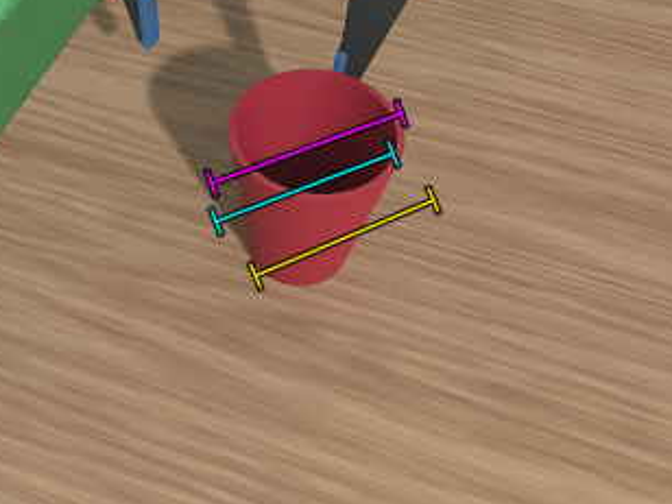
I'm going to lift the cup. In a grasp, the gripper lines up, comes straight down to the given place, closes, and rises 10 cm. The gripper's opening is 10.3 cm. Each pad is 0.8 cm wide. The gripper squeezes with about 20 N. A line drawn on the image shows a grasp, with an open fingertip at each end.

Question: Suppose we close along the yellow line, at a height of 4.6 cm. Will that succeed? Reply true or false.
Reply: false
